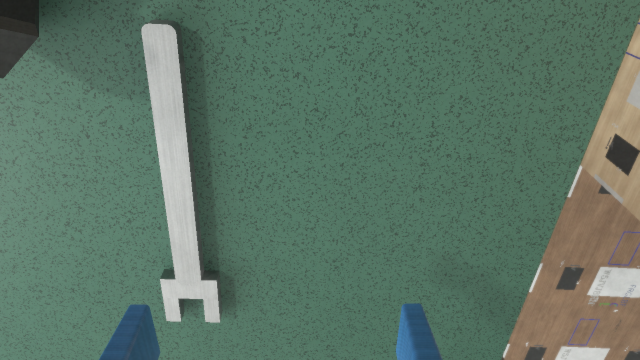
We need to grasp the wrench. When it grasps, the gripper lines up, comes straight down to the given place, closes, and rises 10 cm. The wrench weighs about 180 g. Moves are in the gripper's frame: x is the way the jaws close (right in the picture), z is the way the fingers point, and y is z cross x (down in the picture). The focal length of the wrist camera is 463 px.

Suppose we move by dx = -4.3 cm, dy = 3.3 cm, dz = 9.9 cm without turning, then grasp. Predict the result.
The fingers miss it, and close on air.
